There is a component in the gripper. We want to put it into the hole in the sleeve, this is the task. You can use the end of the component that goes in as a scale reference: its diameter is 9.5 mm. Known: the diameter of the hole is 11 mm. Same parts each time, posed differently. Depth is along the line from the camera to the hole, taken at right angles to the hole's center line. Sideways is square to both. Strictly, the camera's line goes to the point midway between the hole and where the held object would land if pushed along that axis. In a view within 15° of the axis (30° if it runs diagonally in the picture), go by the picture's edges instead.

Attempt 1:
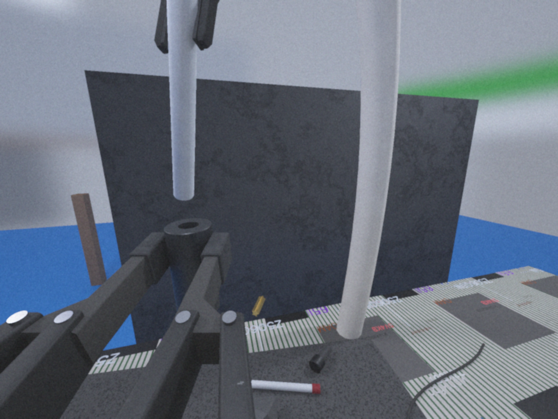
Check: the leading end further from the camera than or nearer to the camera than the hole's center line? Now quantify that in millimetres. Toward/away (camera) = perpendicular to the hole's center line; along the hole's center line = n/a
4.4 mm nearer

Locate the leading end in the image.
(183, 196)

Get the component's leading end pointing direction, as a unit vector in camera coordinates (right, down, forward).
[-0.22, 0.83, 0.51]

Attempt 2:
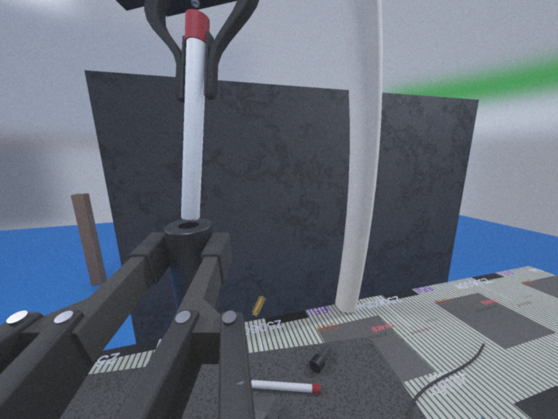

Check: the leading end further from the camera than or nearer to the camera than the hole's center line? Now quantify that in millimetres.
1.9 mm further

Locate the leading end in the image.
(190, 218)

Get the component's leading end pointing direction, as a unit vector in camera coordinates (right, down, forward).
[-0.09, 0.99, 0.14]

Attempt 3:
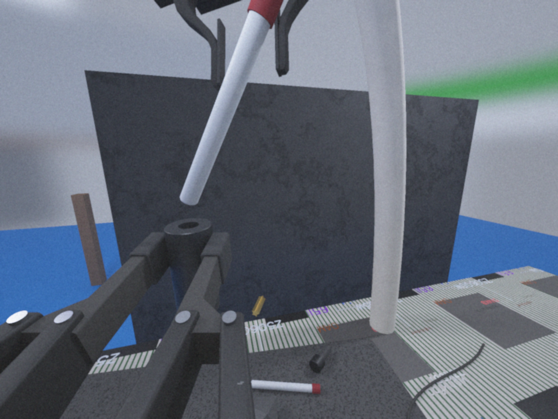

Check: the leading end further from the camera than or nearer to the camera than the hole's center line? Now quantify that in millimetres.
1.9 mm further

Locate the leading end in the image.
(188, 200)

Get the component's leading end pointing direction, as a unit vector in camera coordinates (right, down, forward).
[-0.47, 0.82, 0.33]
